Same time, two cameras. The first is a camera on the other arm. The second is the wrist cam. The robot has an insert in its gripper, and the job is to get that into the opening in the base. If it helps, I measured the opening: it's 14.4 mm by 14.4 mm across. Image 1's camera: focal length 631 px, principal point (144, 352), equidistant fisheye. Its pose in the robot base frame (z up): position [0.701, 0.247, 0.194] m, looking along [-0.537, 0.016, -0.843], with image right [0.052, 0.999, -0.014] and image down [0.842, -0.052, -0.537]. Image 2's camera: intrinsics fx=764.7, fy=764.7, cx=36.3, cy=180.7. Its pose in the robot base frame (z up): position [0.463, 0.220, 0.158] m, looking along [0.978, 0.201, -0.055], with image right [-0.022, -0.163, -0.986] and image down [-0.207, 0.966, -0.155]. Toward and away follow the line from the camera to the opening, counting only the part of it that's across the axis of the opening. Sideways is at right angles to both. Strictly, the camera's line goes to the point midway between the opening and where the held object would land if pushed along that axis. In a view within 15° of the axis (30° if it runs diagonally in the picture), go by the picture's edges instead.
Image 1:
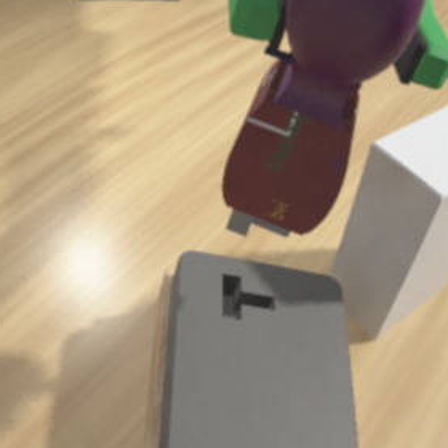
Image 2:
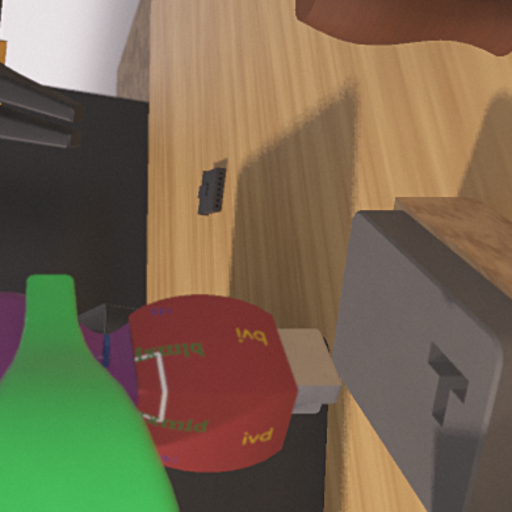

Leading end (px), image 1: (260, 221)
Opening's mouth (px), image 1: (248, 299)
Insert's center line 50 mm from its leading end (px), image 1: (335, 40)
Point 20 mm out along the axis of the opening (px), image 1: (272, 250)
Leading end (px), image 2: (323, 380)
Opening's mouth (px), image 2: (443, 390)
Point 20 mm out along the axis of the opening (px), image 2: (343, 390)
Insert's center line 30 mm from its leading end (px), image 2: (169, 380)
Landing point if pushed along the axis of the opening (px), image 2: (454, 380)
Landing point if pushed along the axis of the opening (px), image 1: (232, 287)
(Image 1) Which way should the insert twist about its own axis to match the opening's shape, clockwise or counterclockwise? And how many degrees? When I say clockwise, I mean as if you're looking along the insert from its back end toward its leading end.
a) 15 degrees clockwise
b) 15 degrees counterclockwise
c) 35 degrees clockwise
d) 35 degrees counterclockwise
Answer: b
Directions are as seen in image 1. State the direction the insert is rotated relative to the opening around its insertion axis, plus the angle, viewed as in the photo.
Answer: clockwise, 15°
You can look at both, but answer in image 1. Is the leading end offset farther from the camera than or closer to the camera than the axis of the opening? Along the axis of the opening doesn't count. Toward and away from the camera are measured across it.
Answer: Farther
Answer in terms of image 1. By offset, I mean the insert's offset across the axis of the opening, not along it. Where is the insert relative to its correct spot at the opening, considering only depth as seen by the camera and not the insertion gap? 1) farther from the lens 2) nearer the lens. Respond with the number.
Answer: 1
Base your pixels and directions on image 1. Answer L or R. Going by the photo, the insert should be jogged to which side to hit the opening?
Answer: R
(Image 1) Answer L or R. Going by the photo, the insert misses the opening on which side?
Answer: L
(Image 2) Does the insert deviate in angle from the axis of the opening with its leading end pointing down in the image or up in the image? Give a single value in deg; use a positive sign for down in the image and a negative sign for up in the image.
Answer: 0
